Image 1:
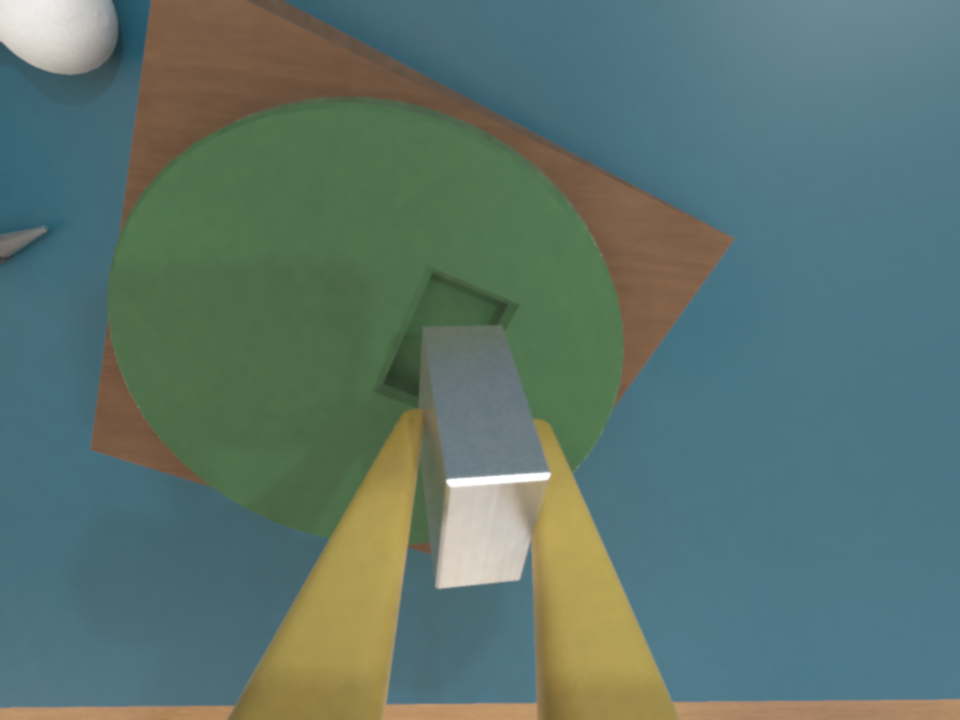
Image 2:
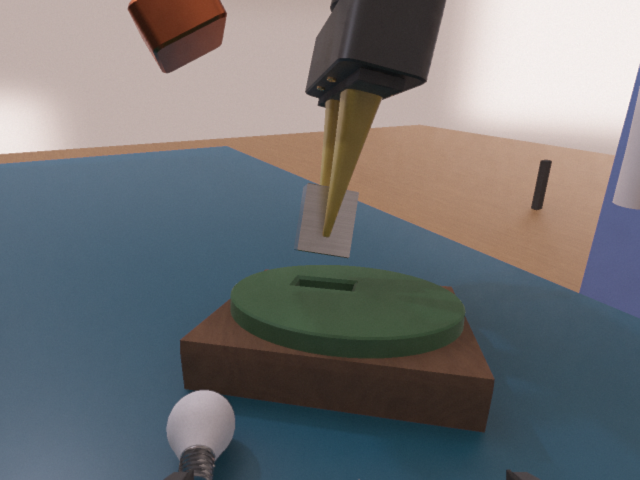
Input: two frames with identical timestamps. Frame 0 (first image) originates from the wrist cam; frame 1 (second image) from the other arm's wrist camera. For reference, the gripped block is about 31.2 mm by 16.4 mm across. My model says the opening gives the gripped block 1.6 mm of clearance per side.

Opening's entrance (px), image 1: [442, 350]
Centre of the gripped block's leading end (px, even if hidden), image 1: [456, 380]
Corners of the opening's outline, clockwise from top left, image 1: [431, 276], [508, 308], [451, 414], [381, 388]
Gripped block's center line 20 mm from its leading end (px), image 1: [470, 449]
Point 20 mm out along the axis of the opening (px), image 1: [436, 397]
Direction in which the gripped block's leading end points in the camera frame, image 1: [-0.17, -0.64, 0.75]
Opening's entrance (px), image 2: [324, 282]
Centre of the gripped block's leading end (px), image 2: [320, 254]
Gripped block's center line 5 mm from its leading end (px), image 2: [321, 245]
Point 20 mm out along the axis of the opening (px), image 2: [326, 250]
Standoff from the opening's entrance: 17 mm
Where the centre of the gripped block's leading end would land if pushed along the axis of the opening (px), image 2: [319, 281]
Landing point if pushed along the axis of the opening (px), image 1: [459, 342]

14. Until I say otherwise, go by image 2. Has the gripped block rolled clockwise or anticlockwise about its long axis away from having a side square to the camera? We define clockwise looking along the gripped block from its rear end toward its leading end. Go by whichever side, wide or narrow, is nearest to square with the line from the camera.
Anticlockwise

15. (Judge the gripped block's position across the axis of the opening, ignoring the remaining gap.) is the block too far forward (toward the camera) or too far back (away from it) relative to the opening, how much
too far back, 4 mm

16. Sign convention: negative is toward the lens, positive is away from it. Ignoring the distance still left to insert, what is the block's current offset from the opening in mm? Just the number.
4

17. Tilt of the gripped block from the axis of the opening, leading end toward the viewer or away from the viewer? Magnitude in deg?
12.2 degrees toward

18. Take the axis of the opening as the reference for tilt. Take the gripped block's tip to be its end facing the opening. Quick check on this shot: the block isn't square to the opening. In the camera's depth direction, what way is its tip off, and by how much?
Toward the camera, 12.2°

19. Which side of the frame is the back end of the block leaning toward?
Right

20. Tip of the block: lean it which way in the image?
Right

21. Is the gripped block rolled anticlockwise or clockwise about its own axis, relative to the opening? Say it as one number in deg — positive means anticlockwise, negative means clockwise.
19.2

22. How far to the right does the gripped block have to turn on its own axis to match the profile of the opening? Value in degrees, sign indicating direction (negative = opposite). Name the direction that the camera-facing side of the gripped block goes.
-19.2

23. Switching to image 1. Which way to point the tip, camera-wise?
Away from the camera.
